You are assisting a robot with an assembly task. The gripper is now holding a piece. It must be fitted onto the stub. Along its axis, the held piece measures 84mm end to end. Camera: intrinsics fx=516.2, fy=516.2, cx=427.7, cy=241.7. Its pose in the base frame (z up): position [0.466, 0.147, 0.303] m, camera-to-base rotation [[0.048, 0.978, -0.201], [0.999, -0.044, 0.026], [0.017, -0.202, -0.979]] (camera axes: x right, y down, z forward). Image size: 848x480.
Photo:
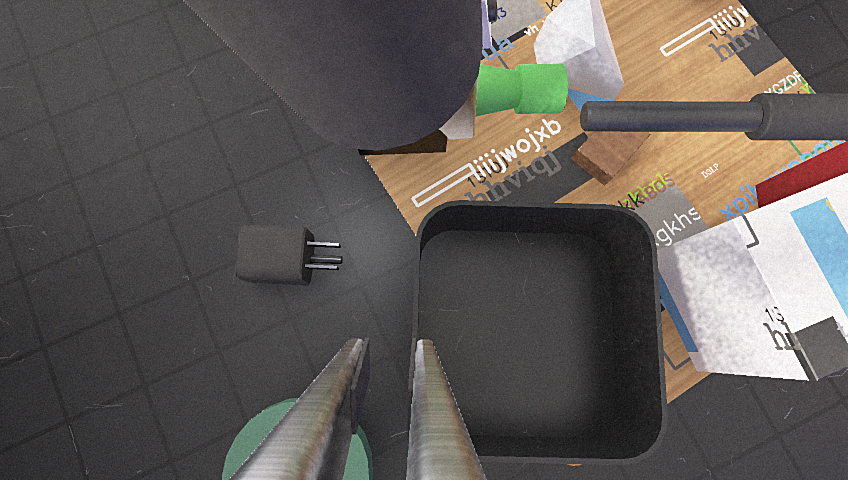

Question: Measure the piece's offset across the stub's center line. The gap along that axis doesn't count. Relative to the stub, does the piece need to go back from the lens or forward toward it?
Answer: Forward toward the lens, 5 mm.
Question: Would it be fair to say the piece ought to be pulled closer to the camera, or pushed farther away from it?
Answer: pulled
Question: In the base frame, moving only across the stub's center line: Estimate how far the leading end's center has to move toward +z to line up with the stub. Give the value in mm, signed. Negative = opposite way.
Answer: 0
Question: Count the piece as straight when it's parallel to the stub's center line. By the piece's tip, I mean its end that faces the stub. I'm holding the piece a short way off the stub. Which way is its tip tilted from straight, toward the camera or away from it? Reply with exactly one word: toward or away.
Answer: away
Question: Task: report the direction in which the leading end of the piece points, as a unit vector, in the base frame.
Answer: [0.01, 1.00, -0.02]
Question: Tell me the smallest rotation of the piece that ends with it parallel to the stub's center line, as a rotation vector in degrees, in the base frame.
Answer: [1, 0, -2]
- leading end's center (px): (561,88)
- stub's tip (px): (583,116)
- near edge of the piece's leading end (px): (568,88)
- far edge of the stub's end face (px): (580,116)
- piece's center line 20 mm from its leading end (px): (509,89)
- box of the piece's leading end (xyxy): [554, 63, 568, 113]
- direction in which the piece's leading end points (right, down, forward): [1.00, -0.03, 0.04]
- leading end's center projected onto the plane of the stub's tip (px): (582,88)
